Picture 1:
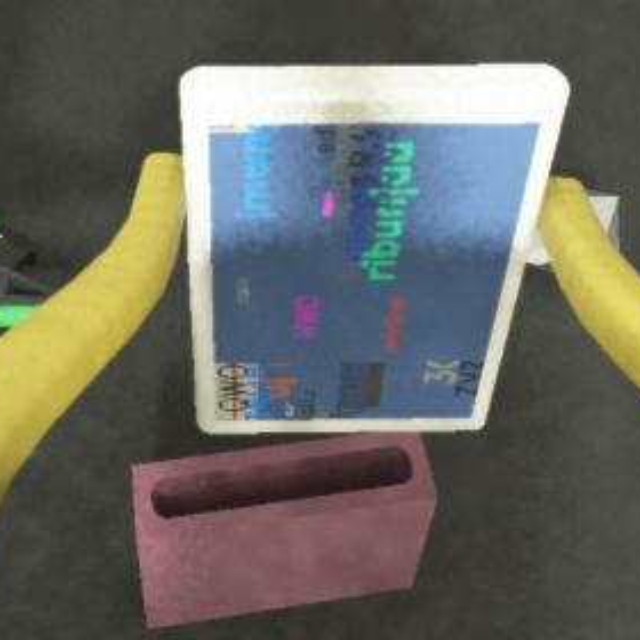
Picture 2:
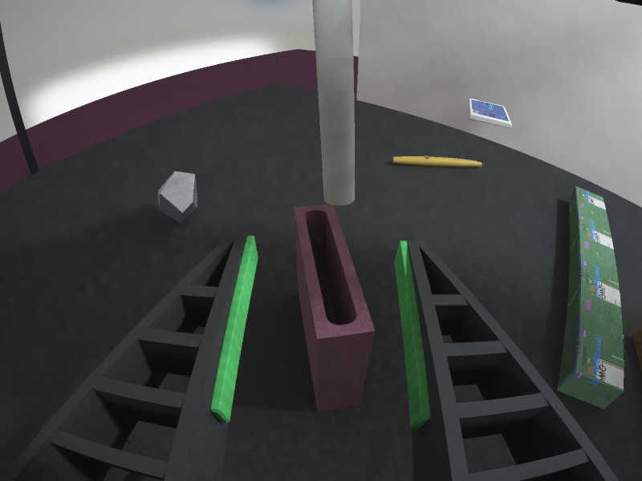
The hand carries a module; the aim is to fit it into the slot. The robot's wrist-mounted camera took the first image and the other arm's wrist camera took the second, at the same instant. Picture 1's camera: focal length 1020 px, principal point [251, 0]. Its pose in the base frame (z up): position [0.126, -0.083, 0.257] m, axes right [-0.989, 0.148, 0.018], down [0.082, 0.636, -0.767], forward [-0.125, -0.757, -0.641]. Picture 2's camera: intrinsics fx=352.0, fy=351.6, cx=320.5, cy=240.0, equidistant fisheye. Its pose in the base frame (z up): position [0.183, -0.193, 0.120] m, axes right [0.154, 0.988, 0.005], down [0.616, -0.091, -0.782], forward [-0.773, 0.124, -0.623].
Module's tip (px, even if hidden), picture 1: [340, 416]
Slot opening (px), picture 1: [283, 481]
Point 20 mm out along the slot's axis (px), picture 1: [287, 433]
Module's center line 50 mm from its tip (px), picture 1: [358, 238]
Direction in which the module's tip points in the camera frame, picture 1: [-0.01, 0.80, 0.60]
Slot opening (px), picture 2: [326, 257]
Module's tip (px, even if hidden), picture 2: [334, 157]
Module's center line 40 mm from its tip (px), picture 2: [328, 18]
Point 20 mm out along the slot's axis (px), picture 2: [327, 204]
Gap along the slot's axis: 30.0 mm
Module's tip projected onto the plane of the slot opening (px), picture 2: [331, 238]
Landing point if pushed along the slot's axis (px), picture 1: [329, 490]
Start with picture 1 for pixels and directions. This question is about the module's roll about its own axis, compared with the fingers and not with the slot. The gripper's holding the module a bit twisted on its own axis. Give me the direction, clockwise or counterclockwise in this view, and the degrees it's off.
Counterclockwise, 4°
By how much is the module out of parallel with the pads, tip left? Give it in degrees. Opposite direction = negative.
-2
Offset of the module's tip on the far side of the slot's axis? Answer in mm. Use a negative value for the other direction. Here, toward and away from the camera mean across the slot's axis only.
-0.4
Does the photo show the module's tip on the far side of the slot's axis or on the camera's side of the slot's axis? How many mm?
Camera's side, 0.4 mm
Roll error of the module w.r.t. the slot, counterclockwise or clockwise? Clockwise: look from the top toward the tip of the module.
Clockwise
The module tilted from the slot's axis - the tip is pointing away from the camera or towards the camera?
Towards
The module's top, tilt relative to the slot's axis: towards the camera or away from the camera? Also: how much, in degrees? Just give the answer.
Away, 3°
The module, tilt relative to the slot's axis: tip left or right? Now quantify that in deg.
Right, 1°
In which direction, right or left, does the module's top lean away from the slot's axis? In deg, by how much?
Left, 1°
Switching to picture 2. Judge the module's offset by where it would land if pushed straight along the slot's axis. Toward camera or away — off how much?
9.5 mm away from the camera.
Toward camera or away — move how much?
9.5 mm toward the camera.
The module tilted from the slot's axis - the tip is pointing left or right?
Right
